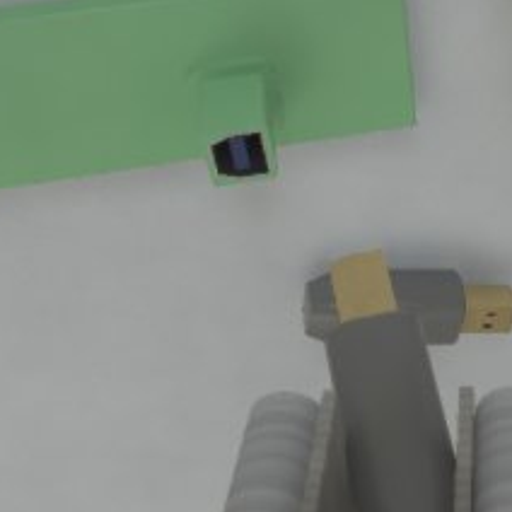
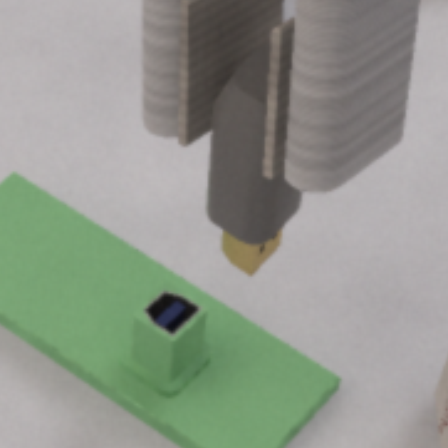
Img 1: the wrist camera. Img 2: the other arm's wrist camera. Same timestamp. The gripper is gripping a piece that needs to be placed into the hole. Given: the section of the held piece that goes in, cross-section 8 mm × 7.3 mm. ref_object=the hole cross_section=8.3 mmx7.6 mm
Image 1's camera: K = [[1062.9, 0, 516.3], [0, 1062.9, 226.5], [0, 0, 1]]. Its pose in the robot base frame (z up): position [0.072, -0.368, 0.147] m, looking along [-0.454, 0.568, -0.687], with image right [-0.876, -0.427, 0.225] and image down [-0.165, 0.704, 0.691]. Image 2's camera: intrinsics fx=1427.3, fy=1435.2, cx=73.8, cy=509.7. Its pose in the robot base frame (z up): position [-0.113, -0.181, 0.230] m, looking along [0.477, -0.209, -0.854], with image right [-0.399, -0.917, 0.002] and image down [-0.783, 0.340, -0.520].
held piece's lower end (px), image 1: (357, 270)
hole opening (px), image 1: (239, 156)
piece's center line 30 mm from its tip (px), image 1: (401, 467)
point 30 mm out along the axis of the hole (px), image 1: (250, 302)
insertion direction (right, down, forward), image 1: [-0.23, -0.69, 0.69]
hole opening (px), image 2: (170, 311)
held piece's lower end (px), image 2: (248, 250)
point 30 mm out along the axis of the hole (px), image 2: (181, 198)
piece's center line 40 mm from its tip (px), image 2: (267, 87)
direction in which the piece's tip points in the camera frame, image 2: [0.04, 0.42, 0.91]
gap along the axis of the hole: 27.5 mm
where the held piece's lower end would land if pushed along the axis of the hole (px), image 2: (232, 351)
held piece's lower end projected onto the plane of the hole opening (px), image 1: (335, 142)
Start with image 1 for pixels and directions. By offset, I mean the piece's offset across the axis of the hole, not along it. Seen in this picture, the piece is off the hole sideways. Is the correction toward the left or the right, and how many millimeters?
Toward the left, 14.5 mm
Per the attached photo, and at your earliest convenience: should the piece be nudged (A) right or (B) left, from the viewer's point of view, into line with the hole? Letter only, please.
B
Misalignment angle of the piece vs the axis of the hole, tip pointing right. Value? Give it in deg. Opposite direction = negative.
-3
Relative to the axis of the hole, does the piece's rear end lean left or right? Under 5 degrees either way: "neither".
neither
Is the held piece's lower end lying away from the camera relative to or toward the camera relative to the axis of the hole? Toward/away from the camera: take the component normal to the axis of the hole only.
toward
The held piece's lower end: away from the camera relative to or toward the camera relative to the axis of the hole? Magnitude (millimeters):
toward, 0.9 mm
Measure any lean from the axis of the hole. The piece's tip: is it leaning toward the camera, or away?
toward
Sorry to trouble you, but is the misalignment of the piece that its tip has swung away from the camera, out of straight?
No
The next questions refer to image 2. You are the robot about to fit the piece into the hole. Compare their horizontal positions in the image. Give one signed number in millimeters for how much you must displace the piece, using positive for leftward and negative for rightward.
+12.4 mm
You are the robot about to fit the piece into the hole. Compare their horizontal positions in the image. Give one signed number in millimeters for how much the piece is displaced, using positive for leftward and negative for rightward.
-12.4 mm
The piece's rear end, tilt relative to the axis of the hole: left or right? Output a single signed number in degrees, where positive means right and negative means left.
-1
